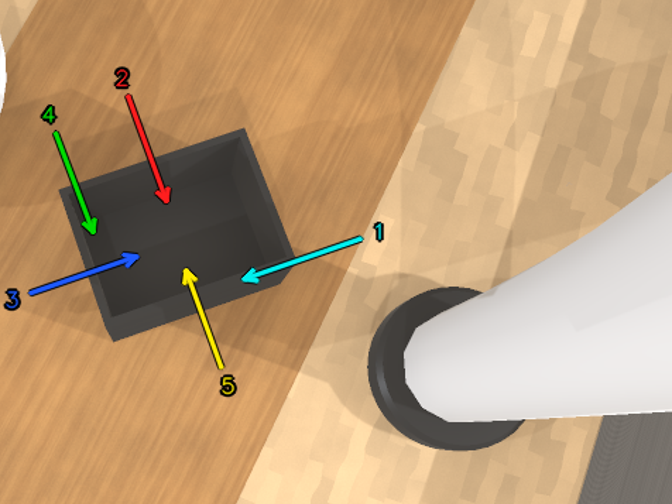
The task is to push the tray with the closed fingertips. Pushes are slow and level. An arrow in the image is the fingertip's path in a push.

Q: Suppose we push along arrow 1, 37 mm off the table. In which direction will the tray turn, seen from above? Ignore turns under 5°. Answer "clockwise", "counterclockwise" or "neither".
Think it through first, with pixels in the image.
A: The push goes from (360, 238) to (244, 279).
In the image, it goes mostly left.
The center of mass is at (175, 242). Projected to the push's height, it's at (176, 235).
The push's line passes below the center of mass.
Pushing left, below the center of mass, turns it clockwise.
Answer: clockwise
